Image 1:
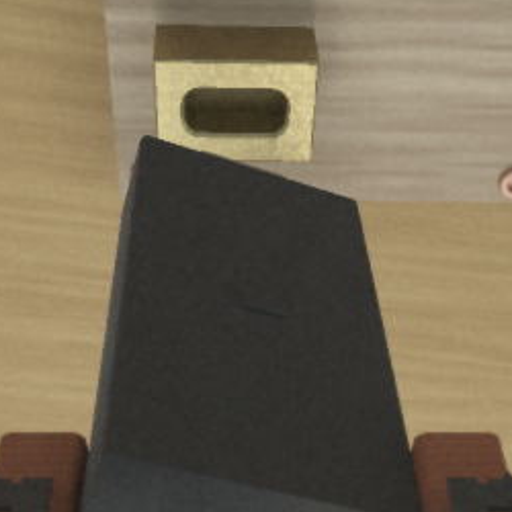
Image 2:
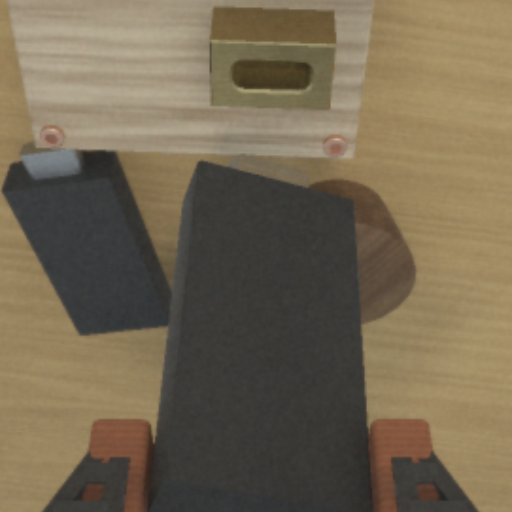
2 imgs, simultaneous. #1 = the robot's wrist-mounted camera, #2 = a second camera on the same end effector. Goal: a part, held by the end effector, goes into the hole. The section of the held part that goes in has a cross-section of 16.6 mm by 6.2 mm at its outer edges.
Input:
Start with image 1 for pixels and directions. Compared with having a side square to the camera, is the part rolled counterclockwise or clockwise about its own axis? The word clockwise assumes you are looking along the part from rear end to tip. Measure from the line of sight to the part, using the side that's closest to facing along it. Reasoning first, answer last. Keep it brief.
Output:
Across its tip, its midline runs from (189, 165) to (286, 195)
Square to the camera, that would run from (187, 182) to (289, 178)
So it's rolled about 20° clockwise
Answer: clockwise

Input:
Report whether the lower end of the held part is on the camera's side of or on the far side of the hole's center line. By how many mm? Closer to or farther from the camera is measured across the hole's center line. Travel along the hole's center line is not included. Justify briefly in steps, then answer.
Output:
Image 1: tip at (238, 180), hole at (235, 113)
Image 2: tip at (268, 171), hole at (271, 77)
Let g be the gap along the axis, d the offset away from image 1's camera, and s the offset to the right in image 1
s ≈ 0.2 mm
In image 1 it looks 9.5 mm out along the axis: 0.43 g + 0.9 d = 9.5
In image 2 it looks 19.2 mm out along the axis: 0.57 g - 0.82 d + 0.02 s = 19.2
Solving: g = 29.0 mm, d = -3.3 mm
Answer: 3.3 mm to the camera's side

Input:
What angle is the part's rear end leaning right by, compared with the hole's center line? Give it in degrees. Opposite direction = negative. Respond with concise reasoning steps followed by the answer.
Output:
Tip at (238, 180)
50 mm back along its center line: (245, 378)
If it were straight, that would be at (244, 396)
The difference has a component of 1.8 px right
At about 8.44 px/mm, that's 1.8 / 8.44 = 0.2 mm
Its rear end leans asin(0.2 / 50) = 0° that way
Answer: 0

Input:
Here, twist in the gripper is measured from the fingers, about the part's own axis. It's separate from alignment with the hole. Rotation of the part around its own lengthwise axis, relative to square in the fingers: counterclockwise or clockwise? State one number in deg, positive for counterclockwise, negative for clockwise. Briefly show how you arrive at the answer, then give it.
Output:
Across its tip, its midline runs from (189, 165) to (286, 195)
Square in the fingers, that would run from (187, 181) to (289, 180)
So it's rolled about 18° clockwise
Answer: -18

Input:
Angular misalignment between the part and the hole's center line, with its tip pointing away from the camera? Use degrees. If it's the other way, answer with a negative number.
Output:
3

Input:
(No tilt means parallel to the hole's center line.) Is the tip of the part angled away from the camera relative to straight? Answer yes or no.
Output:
yes

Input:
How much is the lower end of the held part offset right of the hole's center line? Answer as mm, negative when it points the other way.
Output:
0.2

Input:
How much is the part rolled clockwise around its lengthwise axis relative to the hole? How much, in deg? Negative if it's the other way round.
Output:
17

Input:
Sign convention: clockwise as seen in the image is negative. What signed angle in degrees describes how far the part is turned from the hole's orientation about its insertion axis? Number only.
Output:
-17

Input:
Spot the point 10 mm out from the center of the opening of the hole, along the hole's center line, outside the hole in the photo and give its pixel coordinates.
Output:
(236, 141)

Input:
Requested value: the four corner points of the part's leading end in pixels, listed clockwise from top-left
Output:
(194, 147), (293, 178), (280, 212), (184, 183)

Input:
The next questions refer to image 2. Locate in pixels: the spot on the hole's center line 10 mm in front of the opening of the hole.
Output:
(271, 103)

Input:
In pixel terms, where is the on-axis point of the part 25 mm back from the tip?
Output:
(266, 262)

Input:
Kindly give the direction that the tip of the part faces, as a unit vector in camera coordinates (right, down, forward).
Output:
[0.03, -0.75, 0.66]

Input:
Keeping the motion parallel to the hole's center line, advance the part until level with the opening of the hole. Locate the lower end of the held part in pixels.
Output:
(270, 89)

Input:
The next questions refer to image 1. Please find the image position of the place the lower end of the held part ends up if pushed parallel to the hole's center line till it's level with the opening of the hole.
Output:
(236, 94)

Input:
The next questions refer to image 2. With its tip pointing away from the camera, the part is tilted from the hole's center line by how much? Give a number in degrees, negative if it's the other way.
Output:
-3
